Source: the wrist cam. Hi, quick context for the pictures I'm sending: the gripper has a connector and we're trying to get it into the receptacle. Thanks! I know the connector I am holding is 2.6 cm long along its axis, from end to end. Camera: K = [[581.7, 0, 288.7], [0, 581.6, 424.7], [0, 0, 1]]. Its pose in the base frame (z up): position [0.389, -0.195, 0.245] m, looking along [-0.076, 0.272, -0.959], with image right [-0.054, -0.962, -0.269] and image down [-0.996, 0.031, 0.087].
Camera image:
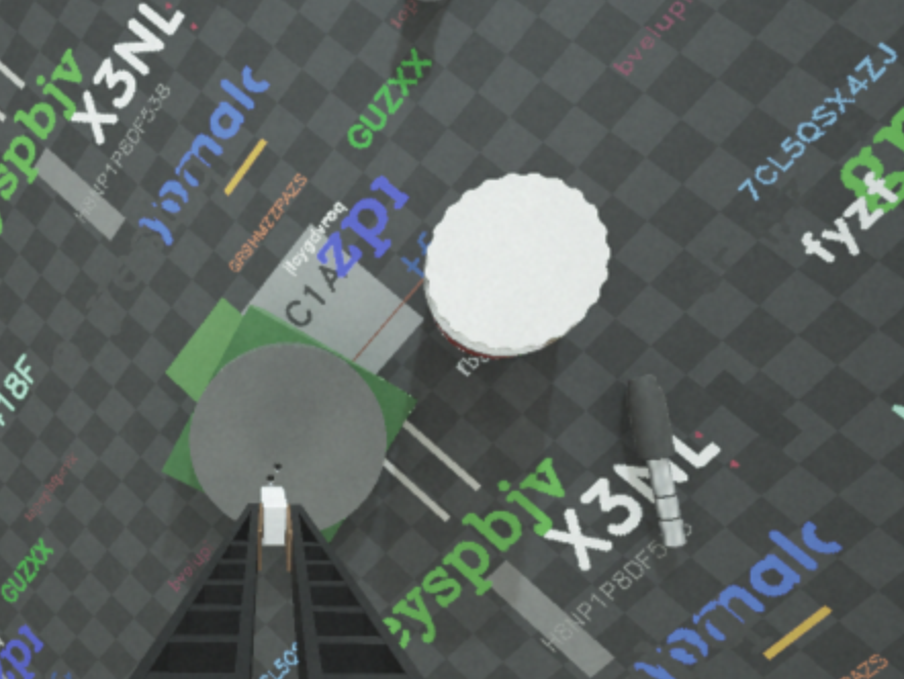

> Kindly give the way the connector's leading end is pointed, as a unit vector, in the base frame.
[0.14, 0.34, -0.93]

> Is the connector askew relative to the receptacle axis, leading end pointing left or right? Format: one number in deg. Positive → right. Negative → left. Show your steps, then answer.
Leading end at [269, 494]
20 mm back along its center line: [273, 518]
If it were straight, that would be at [267, 520]
The difference has a component of 5.5 px right
At about 3.56 px/mm, that's 5.5 / 3.56 = 1.5 mm
Its tail end leans asin(1.5 / 20) = 4° that way, so its leading end points left
Answer: -4

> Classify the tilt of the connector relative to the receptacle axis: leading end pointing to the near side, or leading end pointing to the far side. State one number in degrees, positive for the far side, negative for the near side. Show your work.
If it were straight, the connector would be seen about 21° from end-on
It's seen about 19° from end-on
Its tail end leans 21 - 19 = 2° to the near side, so its leading end points to the far side
Answer: 2

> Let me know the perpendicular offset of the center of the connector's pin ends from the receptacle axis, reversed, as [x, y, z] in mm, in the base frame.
[-0.2, -0.8, -0.2]

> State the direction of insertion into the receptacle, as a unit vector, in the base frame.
[0.17, 0.26, -0.95]

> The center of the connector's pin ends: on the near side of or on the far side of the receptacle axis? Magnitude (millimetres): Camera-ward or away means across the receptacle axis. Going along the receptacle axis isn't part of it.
0.1 mm to the near side

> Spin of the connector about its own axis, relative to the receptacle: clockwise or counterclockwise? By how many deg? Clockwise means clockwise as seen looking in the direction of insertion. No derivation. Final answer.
27° counterclockwise

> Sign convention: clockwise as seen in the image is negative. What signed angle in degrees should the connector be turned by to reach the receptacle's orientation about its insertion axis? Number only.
-27
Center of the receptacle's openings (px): [274, 473]
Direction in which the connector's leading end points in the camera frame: [-0.08, -0.21, 0.97]
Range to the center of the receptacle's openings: 20.4 cm
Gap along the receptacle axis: 21.5 mm
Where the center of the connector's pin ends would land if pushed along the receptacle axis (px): [271, 472]
